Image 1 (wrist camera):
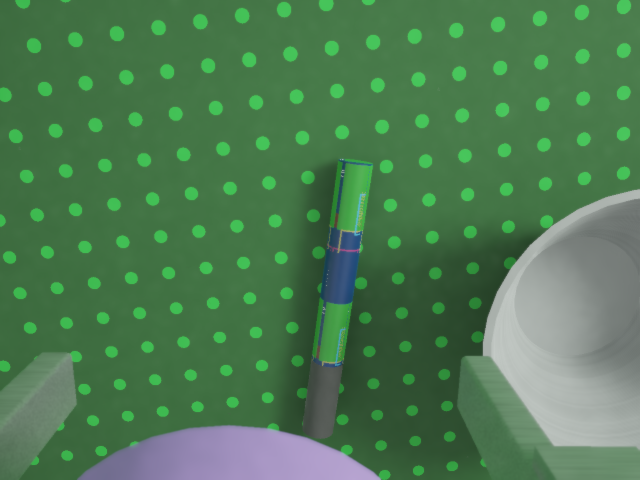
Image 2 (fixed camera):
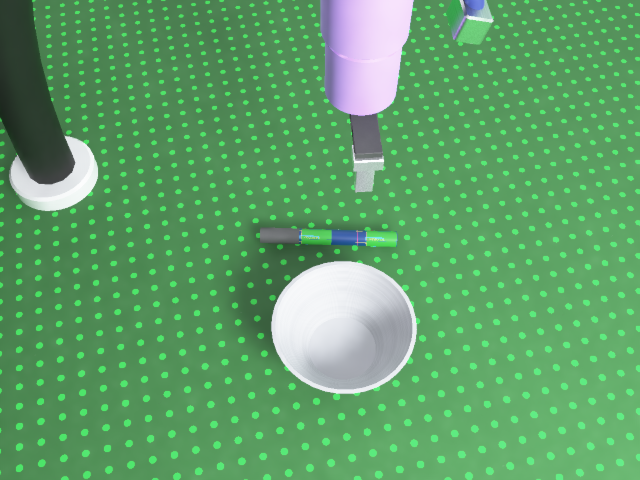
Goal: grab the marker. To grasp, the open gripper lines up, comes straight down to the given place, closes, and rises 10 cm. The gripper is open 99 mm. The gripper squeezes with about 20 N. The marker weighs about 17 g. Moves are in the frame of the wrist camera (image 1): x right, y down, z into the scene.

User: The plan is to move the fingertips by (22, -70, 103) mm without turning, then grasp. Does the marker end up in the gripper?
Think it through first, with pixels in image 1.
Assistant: Open fingertips: (228, 162) and (447, 165)
Their height above the table: 13 mm
Way in: clear.
The fingers overlap it by 3 mm from their tips.
They meet a corner or a slope.
That's too steep for friction to hold.
Answer: No

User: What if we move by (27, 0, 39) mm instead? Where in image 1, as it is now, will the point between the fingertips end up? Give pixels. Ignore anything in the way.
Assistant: (361, 348)

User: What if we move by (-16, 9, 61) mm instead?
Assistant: (240, 360)
